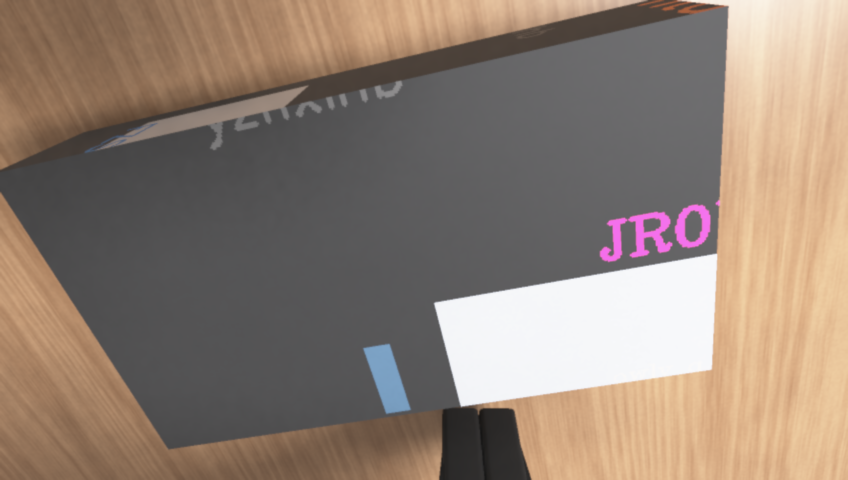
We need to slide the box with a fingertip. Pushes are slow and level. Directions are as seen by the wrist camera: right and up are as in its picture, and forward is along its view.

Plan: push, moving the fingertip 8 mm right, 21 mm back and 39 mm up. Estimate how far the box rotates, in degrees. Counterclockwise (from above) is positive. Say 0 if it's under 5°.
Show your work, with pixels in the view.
The push goes from (476, 436) to (530, 278).
In the view, it goes mostly up.
The center of mass is at (387, 246).
The push's line passes right of the center of mass.
Pushing up, right of the center of mass, turns it counterclockwise.
Answer: 24
